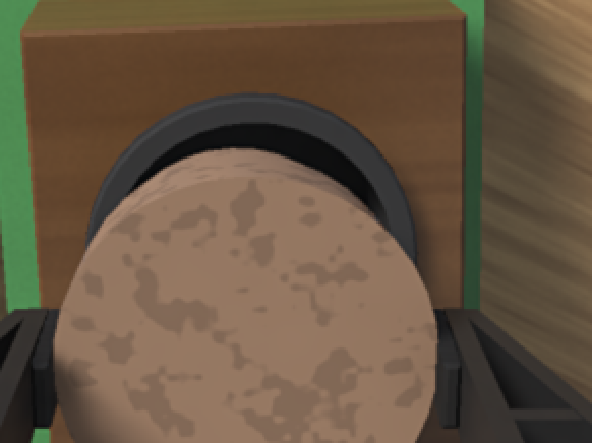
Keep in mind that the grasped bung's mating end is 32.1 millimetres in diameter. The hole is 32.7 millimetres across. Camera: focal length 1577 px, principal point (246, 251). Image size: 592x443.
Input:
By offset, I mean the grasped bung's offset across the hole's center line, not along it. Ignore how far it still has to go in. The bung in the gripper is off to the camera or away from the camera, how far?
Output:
To the camera, 4.1 mm.
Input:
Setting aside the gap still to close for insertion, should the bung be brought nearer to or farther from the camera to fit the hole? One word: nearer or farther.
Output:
farther
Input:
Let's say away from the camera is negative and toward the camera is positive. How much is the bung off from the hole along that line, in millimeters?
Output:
+4.1 mm
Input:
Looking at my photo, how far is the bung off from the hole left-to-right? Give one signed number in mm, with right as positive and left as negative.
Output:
-2.0 mm
